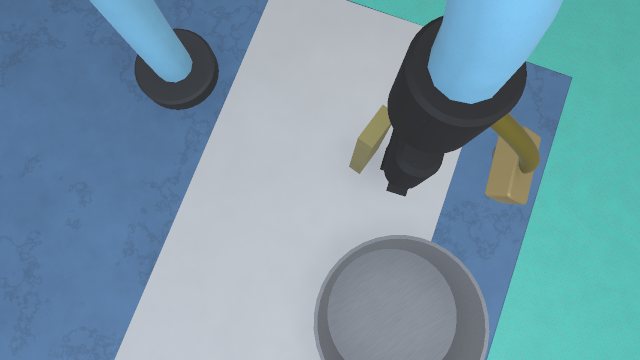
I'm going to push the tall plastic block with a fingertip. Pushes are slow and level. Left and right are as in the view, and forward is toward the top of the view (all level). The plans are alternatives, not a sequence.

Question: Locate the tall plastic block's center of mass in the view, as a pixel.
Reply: (369, 144)

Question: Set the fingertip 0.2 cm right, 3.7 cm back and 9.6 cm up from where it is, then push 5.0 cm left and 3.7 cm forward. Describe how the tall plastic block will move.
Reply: It starts to tip over.

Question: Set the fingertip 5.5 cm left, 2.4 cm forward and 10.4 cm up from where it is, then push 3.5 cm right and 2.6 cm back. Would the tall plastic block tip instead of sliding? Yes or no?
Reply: Yes
